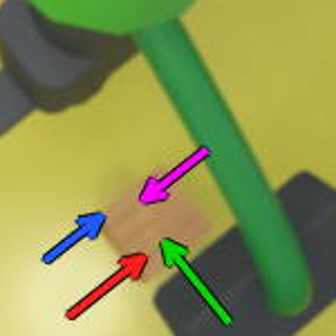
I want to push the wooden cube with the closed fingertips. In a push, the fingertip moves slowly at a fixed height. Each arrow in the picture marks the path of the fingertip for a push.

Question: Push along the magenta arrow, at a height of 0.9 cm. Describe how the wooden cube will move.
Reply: It slides, and turns counterclockwise by about 15° (seen from above).
